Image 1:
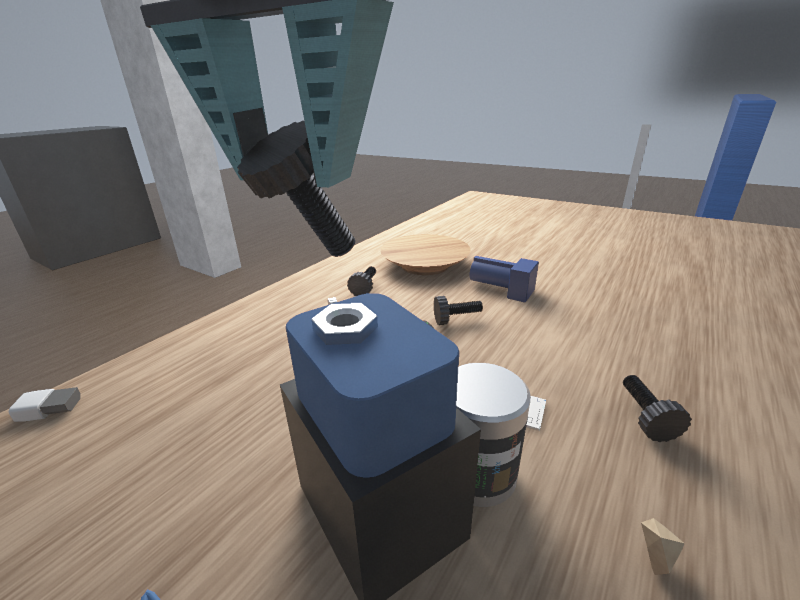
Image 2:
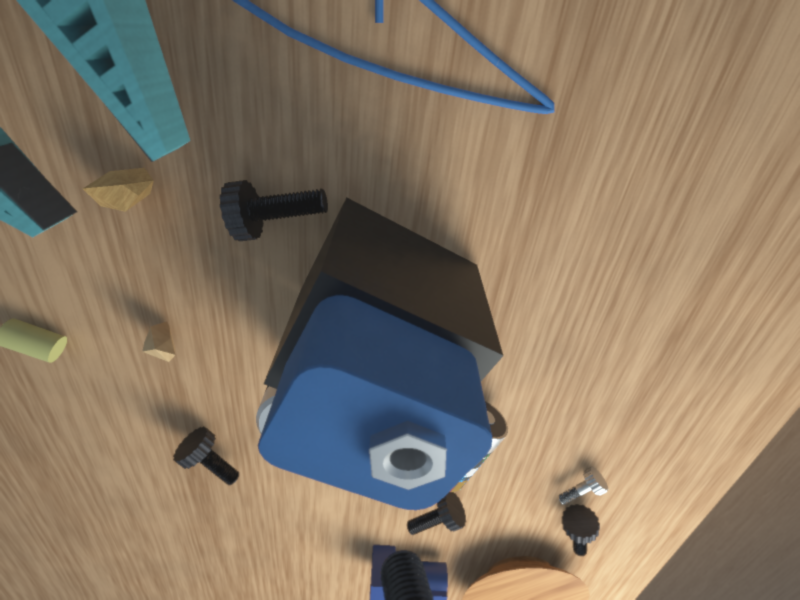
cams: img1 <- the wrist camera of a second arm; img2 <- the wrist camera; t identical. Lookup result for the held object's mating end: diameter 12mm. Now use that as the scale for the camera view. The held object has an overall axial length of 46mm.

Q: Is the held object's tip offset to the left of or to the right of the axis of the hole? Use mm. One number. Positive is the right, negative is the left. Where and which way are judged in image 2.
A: -1.8
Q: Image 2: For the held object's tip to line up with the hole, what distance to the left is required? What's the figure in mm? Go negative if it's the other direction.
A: -1.8
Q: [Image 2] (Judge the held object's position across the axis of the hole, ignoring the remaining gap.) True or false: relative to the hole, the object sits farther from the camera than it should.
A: True
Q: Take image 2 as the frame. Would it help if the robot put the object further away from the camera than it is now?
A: No
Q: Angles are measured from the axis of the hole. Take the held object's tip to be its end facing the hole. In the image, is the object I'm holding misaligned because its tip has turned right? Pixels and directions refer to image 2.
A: No
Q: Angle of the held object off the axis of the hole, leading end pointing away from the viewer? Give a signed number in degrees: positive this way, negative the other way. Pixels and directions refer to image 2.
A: +27
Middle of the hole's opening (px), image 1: [344, 317]
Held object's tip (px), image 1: [342, 246]
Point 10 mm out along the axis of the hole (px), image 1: [342, 296]
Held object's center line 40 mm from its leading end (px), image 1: [284, 161]
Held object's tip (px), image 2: [401, 569]
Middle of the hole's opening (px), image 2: [408, 464]
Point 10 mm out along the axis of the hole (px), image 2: [408, 491]
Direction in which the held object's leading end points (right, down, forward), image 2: [-0.16, -0.09, 0.98]
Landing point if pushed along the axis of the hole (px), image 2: [402, 466]
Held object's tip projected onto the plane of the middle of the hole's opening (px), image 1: [349, 316]
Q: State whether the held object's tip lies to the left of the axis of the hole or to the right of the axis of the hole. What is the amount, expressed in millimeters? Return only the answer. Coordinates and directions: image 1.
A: Right, 2.2 mm
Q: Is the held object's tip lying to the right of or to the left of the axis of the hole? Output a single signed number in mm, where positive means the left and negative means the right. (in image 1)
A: -2.2
